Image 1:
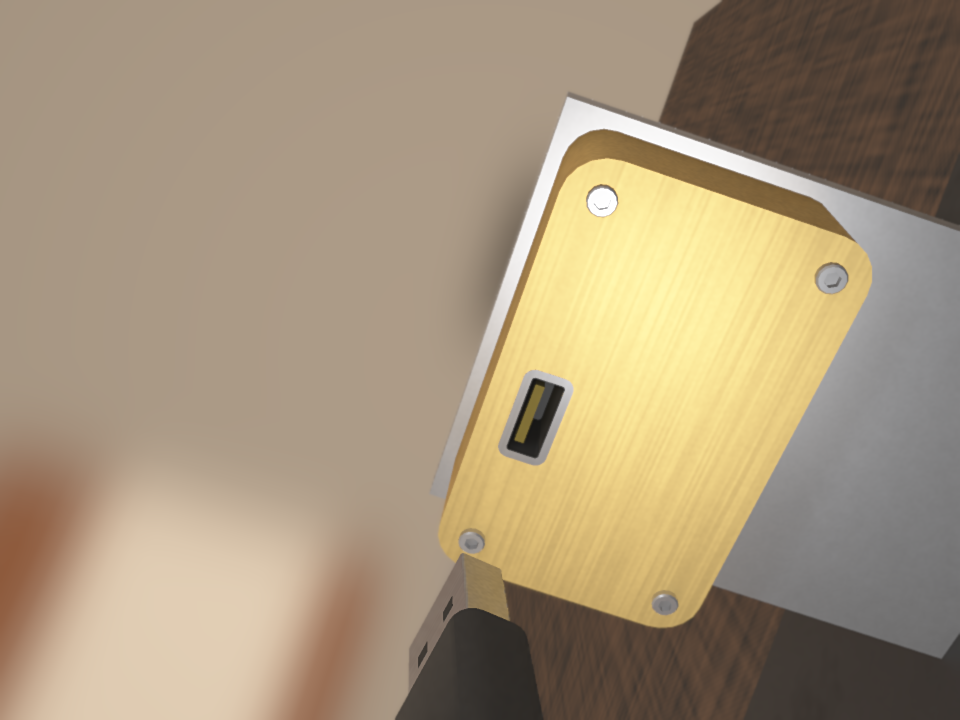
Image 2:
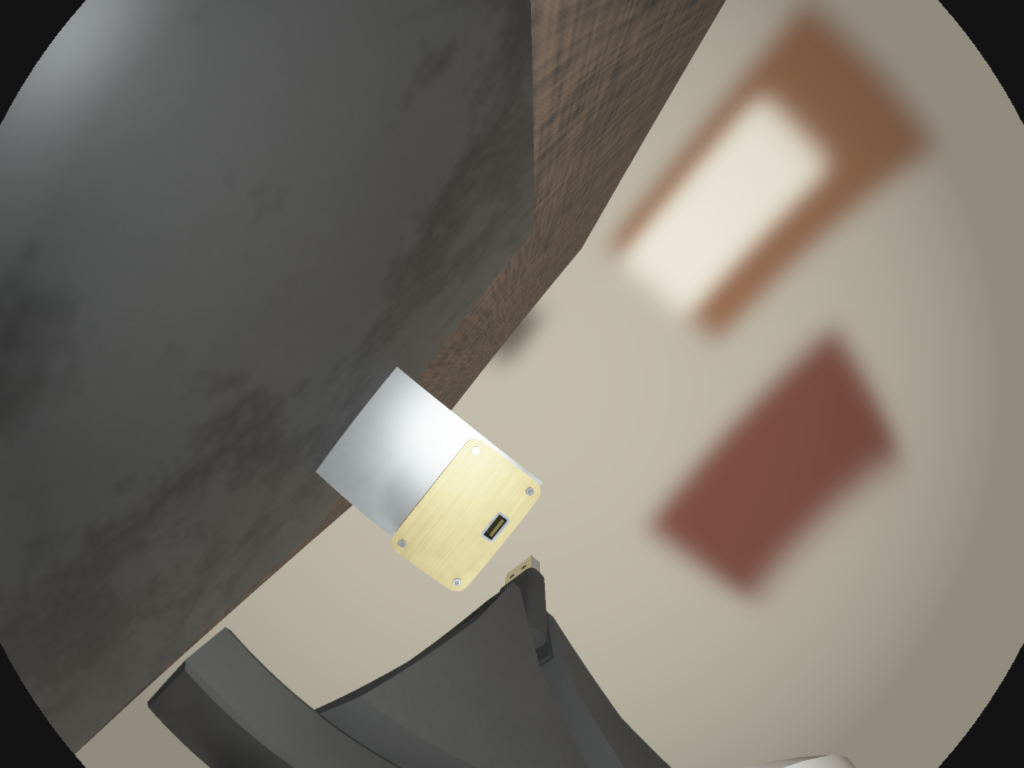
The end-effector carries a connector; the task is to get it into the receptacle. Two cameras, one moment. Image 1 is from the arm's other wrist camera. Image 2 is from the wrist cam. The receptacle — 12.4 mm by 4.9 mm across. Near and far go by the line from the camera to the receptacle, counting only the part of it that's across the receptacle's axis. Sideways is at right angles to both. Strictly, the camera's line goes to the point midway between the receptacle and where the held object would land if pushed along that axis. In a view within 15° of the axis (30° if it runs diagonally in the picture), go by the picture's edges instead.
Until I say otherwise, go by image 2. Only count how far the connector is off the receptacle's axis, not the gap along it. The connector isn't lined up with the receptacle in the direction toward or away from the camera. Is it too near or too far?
Too far
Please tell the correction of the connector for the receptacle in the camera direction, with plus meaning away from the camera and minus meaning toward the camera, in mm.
-6 mm
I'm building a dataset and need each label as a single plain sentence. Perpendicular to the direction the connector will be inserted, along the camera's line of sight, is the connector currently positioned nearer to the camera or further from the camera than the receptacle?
It is positioned further from the camera.
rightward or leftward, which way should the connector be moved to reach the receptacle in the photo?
leftward
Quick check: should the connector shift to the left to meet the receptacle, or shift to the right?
It should shift to the left.
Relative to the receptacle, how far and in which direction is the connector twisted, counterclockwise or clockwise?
It's twisted 9° clockwise.
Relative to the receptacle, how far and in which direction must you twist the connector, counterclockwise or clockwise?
Twist it 9° counterclockwise.
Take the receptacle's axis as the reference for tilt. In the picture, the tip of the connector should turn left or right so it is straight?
left
